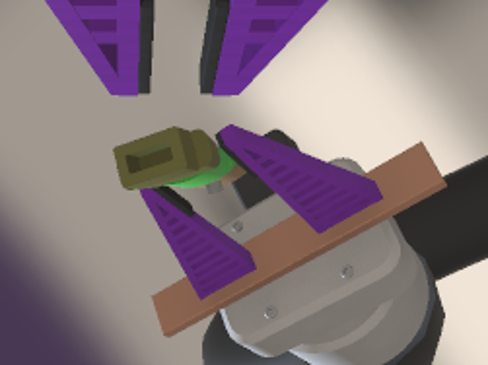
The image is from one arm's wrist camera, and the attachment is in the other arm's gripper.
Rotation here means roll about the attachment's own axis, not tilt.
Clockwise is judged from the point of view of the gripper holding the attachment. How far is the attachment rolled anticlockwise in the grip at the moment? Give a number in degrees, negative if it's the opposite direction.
14
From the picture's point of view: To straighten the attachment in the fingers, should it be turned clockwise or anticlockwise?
anticlockwise
